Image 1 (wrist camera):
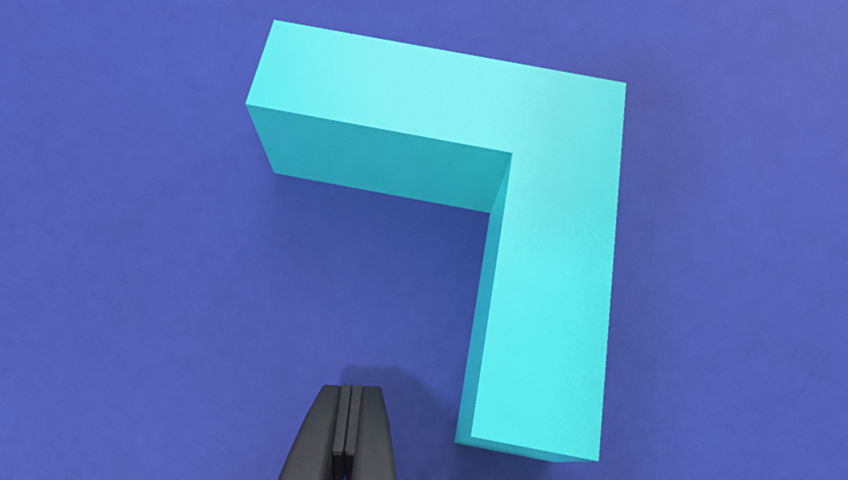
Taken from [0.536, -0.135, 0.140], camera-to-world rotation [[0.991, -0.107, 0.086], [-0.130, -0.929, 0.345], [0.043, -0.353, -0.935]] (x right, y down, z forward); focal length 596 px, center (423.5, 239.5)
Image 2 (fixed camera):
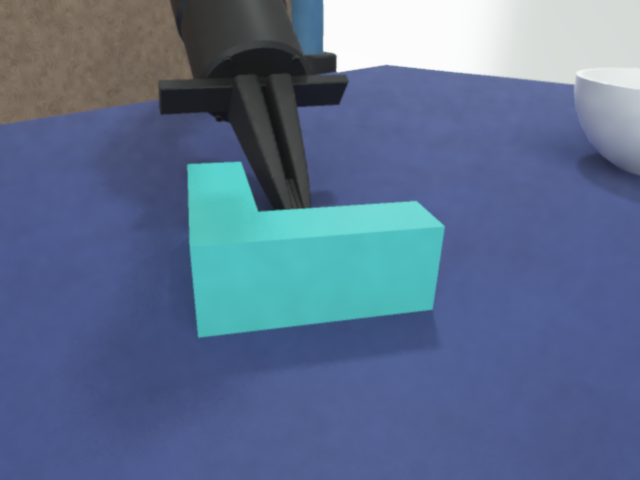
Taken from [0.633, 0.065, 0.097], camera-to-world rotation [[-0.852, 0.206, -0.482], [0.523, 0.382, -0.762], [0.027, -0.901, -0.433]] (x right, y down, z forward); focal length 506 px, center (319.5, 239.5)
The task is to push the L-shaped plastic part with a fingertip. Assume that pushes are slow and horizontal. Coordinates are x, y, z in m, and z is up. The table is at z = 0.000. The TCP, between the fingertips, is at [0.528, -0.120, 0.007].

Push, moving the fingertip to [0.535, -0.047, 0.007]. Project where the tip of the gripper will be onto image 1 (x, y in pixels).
[353, 107]

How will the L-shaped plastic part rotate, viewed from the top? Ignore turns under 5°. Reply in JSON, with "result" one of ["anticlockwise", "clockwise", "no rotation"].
{"result": "clockwise"}
